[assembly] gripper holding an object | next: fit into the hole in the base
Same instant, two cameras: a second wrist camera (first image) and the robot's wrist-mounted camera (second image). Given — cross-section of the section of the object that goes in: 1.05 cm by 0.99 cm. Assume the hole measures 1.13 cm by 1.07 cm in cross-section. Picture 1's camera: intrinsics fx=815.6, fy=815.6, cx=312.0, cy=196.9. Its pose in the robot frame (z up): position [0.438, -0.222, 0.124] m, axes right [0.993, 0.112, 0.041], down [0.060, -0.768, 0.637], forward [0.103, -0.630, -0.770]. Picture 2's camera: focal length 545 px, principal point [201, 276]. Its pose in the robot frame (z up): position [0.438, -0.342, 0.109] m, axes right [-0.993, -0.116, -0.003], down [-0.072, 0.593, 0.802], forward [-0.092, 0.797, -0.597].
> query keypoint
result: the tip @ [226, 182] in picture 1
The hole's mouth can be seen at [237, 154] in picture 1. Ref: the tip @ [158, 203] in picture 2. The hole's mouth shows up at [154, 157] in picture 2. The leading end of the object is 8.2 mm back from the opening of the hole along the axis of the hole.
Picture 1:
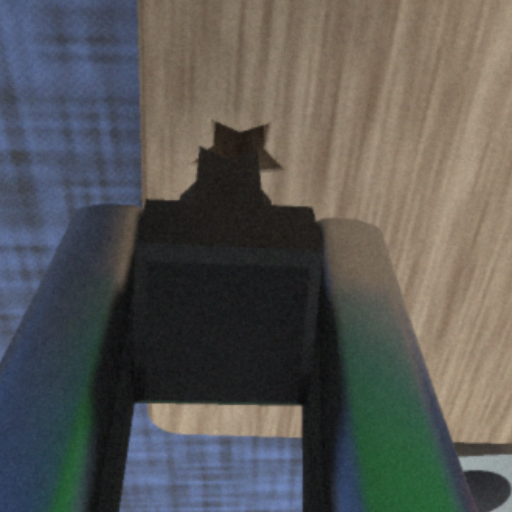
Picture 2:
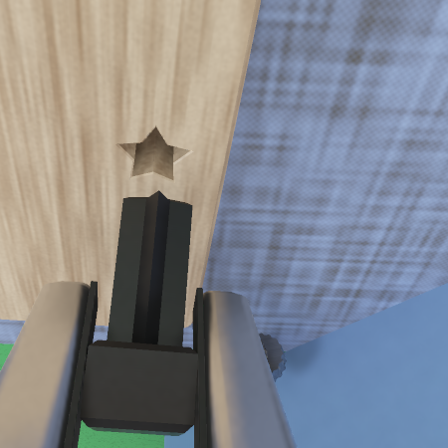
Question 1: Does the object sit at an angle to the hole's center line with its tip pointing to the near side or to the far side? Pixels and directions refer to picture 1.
far side

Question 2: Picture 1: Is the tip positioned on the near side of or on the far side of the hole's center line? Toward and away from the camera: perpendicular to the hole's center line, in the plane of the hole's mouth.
near side

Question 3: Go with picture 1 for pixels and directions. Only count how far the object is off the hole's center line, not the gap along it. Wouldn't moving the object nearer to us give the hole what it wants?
No

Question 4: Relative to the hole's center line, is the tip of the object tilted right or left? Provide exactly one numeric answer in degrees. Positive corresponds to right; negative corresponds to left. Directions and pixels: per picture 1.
-1.3
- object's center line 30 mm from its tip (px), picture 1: [225, 311]
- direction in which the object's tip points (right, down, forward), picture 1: [-0.10, -0.36, 0.93]
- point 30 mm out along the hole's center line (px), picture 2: [141, 316]
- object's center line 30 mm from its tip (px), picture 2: [139, 403]
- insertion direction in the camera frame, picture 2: [0.00, -0.80, 0.60]
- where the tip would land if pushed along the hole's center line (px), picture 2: [160, 167]
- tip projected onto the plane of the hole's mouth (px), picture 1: [229, 141]

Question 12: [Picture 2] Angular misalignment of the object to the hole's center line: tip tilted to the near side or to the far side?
near side
